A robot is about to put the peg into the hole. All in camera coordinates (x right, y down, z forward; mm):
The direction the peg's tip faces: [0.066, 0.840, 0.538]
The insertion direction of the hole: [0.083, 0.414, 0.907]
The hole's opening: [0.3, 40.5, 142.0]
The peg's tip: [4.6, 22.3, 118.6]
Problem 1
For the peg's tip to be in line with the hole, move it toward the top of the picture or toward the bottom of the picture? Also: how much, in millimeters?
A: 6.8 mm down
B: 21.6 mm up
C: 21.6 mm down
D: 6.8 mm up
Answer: A

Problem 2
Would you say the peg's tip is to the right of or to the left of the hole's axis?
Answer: Right

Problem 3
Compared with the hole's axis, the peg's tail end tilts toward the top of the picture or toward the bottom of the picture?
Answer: Up
